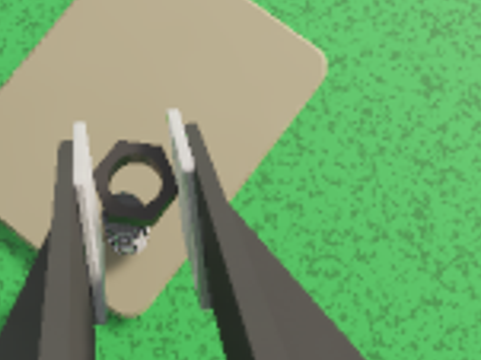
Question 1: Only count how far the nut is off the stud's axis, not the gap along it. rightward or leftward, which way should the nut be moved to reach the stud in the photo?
leftward
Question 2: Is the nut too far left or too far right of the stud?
right
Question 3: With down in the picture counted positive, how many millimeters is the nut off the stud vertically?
-3.9 mm
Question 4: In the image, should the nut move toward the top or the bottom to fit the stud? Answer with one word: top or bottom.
bottom
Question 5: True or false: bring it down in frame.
True
